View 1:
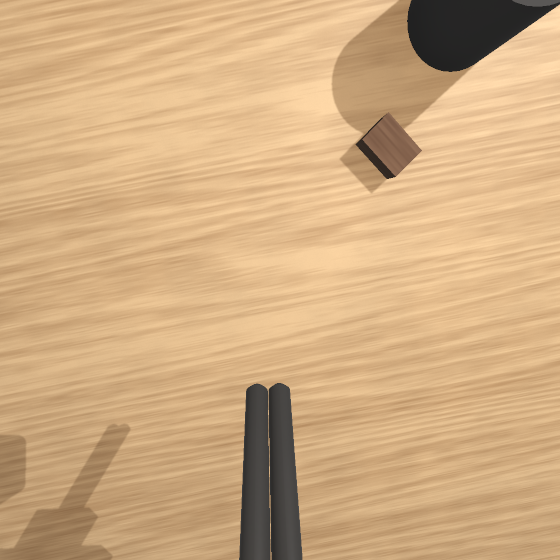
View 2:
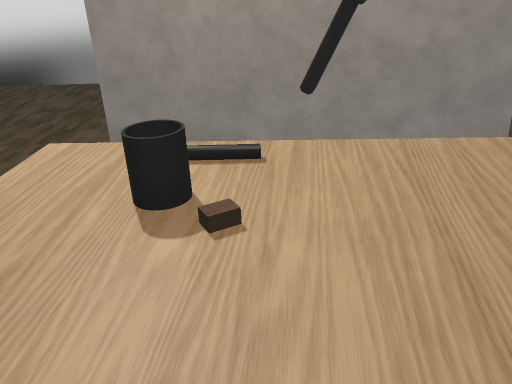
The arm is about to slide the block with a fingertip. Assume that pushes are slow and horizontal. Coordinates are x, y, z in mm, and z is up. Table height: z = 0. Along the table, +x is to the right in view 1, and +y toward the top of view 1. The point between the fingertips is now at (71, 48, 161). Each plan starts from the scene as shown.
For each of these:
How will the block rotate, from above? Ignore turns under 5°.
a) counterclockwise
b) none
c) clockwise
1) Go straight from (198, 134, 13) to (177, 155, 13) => a
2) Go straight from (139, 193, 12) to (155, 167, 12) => b
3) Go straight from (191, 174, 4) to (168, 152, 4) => c
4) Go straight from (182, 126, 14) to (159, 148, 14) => c
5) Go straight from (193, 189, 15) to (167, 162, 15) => b
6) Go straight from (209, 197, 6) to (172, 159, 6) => c
